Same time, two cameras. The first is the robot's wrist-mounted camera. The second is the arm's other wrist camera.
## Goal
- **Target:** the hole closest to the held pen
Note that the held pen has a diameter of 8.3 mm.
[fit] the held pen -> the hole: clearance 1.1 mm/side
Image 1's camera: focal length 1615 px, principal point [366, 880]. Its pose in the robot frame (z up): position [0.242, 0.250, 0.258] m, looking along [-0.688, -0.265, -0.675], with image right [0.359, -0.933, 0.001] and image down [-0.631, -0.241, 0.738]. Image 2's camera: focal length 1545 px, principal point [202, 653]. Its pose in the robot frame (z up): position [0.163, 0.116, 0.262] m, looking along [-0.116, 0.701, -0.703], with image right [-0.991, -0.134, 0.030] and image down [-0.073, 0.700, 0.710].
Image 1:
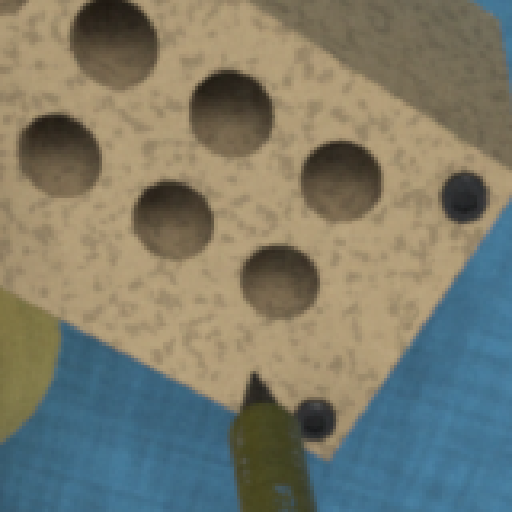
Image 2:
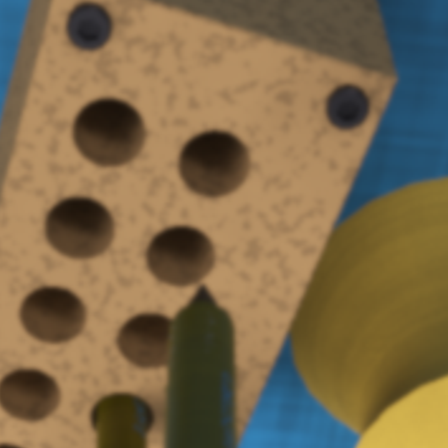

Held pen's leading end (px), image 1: [254, 374]
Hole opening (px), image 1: [279, 282]
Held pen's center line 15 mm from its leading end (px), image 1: [266, 442]
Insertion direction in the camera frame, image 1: [0.00, -0.74, 0.68]
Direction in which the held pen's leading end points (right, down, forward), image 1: [-0.14, -0.73, 0.67]
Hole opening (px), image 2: [214, 164]
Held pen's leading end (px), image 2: [203, 286]
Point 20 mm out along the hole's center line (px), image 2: [219, 236]
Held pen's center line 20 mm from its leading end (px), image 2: [201, 355]
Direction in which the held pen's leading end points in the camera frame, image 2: [0.01, -0.61, 0.79]
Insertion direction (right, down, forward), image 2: [-0.03, -0.71, 0.70]
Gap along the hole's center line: 28.4 mm
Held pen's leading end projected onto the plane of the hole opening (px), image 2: [197, 181]
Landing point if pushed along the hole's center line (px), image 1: [263, 261]
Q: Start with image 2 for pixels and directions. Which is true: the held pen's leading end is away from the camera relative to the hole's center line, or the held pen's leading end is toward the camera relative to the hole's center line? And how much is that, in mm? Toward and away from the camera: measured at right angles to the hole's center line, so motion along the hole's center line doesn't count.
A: Away, 2.5 mm
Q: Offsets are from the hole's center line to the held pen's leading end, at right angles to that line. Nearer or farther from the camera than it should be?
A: farther
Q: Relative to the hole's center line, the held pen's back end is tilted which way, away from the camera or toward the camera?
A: Toward
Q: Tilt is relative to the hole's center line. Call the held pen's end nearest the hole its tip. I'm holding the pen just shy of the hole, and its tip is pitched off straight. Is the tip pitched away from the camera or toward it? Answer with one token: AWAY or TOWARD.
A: AWAY
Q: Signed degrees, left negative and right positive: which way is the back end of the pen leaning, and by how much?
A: -2°
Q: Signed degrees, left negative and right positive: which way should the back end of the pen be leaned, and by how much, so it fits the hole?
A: +2°
